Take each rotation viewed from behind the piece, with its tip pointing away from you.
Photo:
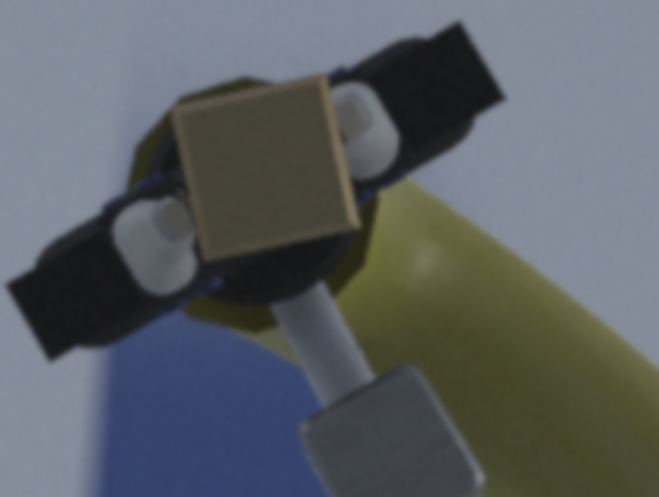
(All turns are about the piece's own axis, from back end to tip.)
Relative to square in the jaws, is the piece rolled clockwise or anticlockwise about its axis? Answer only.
Anticlockwise

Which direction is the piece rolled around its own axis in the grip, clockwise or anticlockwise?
Anticlockwise
